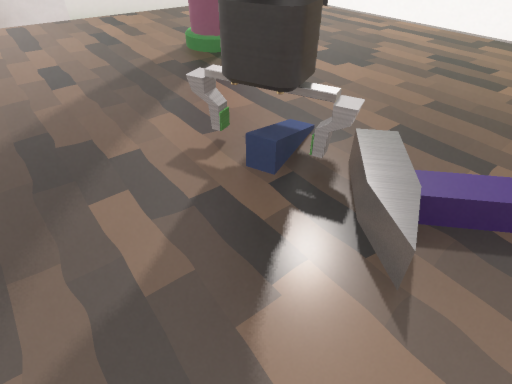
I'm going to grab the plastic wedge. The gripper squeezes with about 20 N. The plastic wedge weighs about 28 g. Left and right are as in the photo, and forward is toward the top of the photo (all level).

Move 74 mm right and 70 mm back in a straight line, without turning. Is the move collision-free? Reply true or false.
false
